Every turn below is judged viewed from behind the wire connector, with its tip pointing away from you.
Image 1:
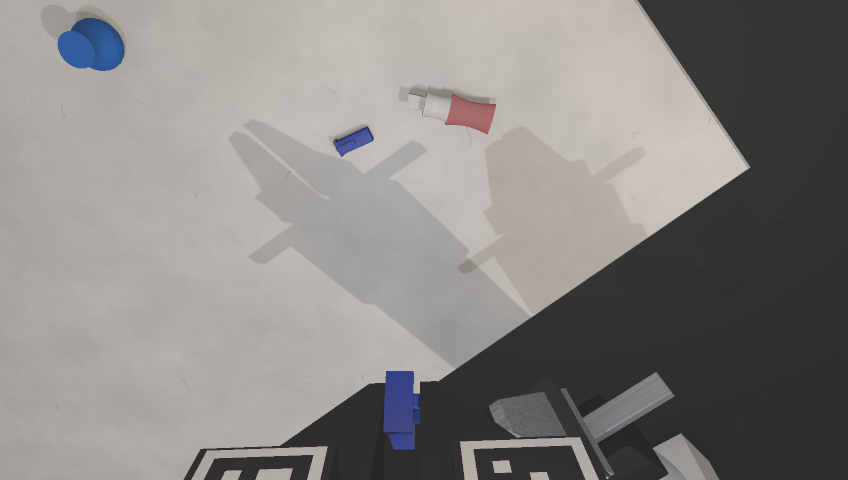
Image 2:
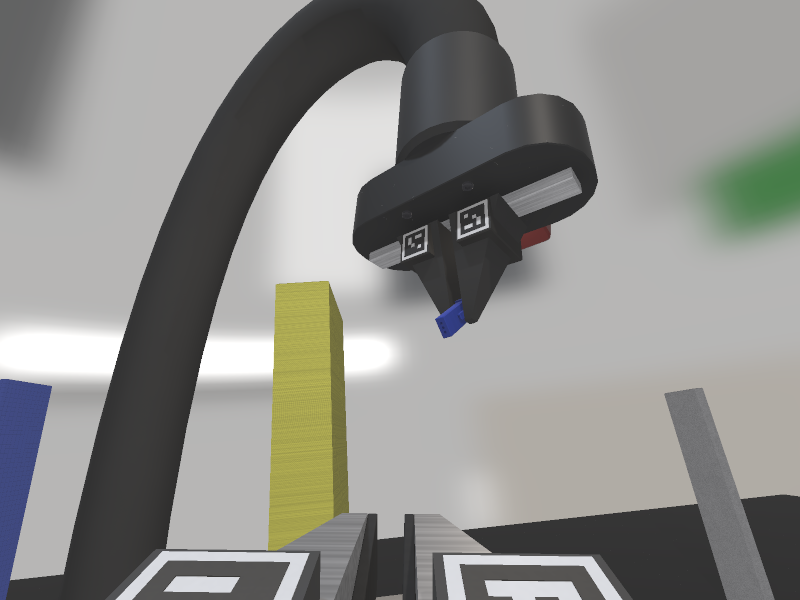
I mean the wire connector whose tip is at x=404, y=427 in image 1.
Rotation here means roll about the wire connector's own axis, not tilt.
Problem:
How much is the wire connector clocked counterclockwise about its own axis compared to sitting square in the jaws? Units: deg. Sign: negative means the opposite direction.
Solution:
-2
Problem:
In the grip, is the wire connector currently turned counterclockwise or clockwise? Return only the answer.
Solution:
Clockwise
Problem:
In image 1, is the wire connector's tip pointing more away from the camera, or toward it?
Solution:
Away
